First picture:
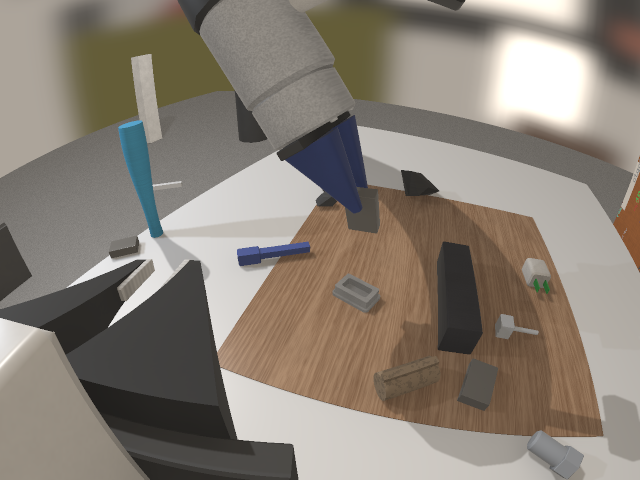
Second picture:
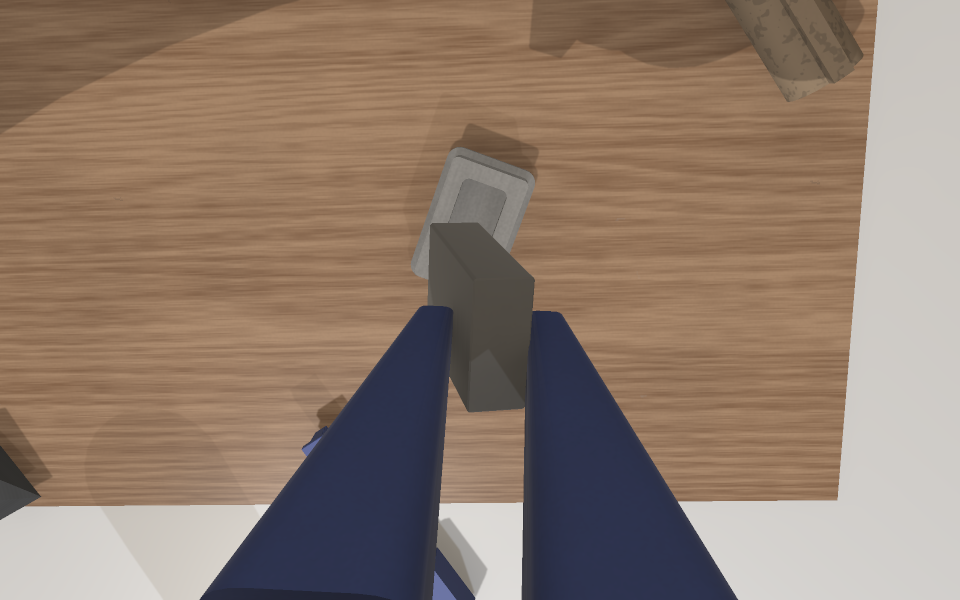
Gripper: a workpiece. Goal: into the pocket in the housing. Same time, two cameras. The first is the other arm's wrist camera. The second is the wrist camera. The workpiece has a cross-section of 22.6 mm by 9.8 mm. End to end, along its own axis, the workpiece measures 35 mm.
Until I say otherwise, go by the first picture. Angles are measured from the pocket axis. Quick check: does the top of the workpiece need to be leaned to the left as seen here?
No.
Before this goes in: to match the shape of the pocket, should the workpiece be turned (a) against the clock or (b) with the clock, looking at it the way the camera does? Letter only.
b
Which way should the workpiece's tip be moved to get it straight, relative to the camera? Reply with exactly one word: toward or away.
toward
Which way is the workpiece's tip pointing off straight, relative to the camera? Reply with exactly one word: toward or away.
away
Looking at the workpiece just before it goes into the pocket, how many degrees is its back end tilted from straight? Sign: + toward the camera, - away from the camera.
+15°
